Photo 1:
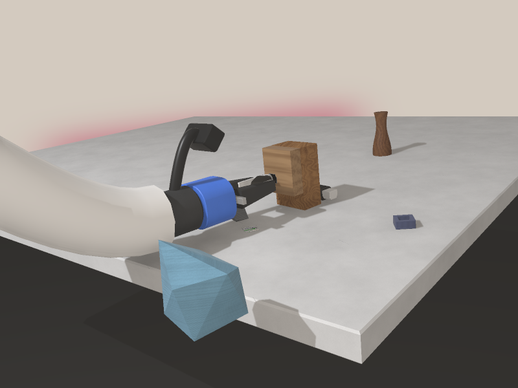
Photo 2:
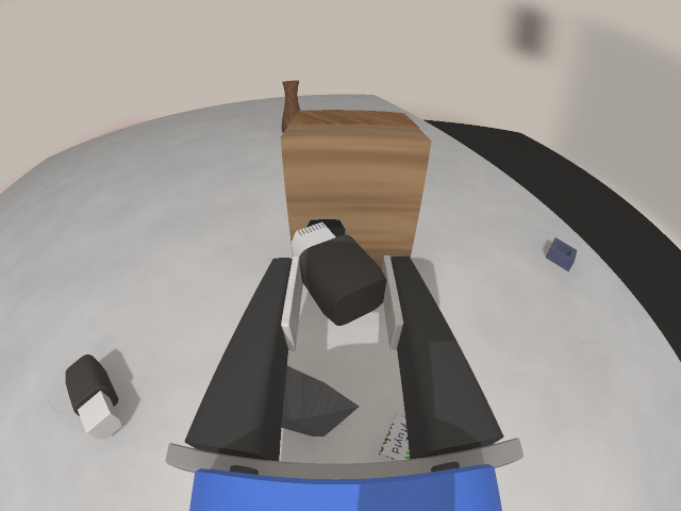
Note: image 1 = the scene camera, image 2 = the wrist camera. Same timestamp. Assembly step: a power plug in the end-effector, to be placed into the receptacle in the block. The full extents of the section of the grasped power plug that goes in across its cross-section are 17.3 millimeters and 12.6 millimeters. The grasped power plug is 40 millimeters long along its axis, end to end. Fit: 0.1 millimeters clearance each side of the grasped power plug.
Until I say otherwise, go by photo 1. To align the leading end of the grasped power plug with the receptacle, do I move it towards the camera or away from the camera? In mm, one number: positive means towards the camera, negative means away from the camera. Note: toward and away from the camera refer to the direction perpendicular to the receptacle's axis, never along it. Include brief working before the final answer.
Photo 1: tip at (266, 178), receptacle at (272, 178)
Photo 2: tip at (310, 238), receptacle at (325, 231)
Let g be the gap along the axis, d the offset away from photo 1's camera, and s the offset downward in photo 1
s ≈ -2.1 mm
In photo 1 it looks 7.5 mm out along the axis: 0.76 g + 0.65 d = 7.5
In photo 2 it looks -6.3 mm across the axis (right is positive): -0.92 d + 0.39 s = -6.3
Solving: g = 4.8 mm, d = 6.0 mm
So: 6.0
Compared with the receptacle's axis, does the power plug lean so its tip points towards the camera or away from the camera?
Away
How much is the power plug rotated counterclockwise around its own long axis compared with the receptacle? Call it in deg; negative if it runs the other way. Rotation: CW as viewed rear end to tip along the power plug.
1
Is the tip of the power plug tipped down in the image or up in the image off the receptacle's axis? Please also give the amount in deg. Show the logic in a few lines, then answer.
Tip at (266, 178)
10 mm back along its center line: (264, 180)
If it were straight, that would be at (261, 180)
The difference has a component of 1.5 px down in the image
At about 0.71 px/mm, that's 1.5 / 0.71 = 2.1 mm
Its rear end leans asin(2.1 / 10) = 12° that way, so its tip points up in the image
So: Up, 12°
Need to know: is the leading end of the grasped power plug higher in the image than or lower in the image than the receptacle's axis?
Higher
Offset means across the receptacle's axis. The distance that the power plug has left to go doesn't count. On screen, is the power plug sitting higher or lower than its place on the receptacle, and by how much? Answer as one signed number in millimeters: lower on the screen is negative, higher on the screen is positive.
+2.1 mm
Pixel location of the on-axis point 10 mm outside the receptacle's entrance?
(267, 179)
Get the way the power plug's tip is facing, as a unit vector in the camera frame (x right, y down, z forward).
[0.31, -0.34, 0.89]
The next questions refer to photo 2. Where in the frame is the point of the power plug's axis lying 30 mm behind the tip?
(346, 284)
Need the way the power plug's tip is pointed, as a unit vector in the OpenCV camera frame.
[-0.51, -0.60, 0.61]
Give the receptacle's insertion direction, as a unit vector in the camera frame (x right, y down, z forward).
[-0.02, -0.65, 0.76]
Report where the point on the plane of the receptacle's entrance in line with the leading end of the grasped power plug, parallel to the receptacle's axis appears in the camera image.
(310, 231)
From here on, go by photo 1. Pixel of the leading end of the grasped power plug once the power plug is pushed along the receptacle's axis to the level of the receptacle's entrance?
(269, 177)
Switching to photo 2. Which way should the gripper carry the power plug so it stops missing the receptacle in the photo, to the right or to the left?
It should carry it to the right.
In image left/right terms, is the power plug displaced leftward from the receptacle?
Yes
